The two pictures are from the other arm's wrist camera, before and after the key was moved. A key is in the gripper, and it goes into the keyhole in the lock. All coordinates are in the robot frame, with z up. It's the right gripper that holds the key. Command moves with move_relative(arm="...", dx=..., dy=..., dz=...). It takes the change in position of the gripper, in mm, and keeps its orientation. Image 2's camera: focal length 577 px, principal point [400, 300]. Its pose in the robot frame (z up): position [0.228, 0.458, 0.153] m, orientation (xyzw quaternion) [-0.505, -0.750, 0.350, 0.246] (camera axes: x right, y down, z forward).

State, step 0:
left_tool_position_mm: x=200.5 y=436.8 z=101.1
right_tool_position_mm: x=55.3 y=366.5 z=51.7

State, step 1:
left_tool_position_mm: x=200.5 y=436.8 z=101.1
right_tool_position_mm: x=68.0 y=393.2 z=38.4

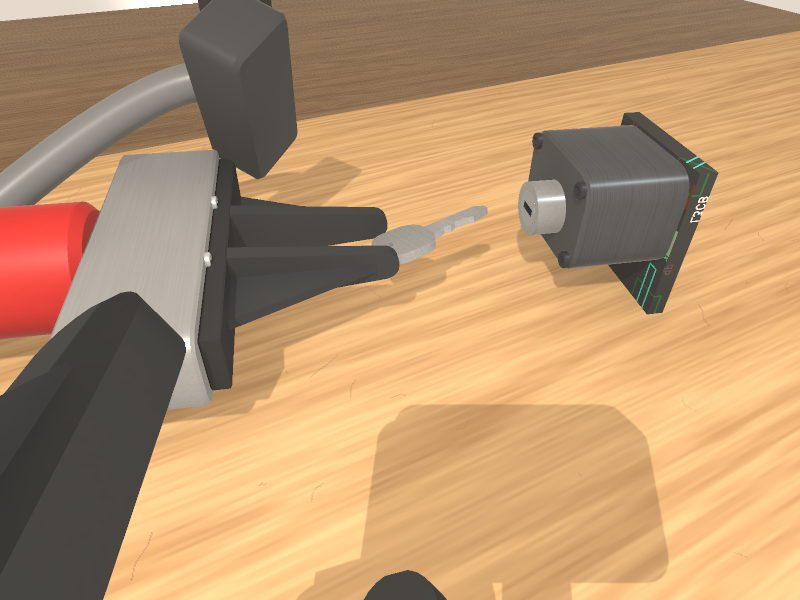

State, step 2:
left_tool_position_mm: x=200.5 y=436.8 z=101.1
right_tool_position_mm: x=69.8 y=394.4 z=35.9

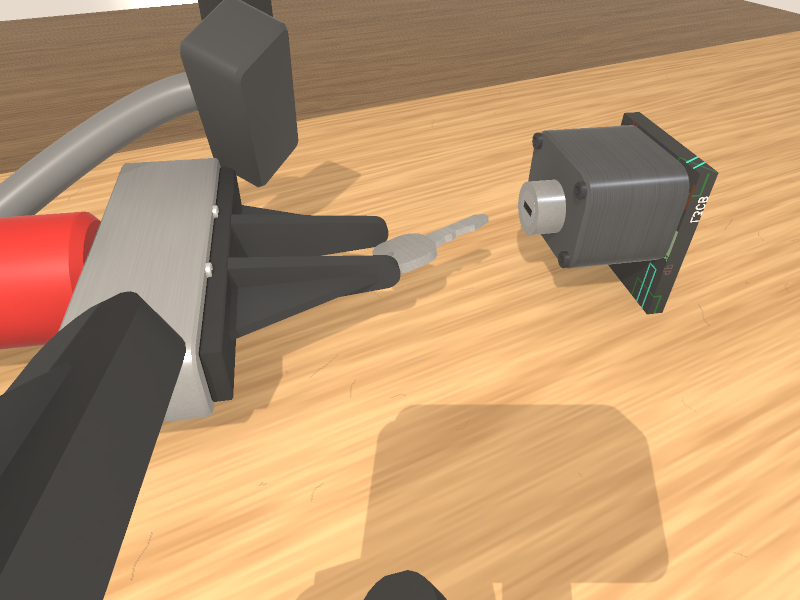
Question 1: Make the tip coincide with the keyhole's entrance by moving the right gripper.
move_relative(arm="right", dx=-9.3, dy=13.6, dz=2.2)

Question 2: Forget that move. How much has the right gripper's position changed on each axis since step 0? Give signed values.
x=14.5 y=27.9 z=-15.8
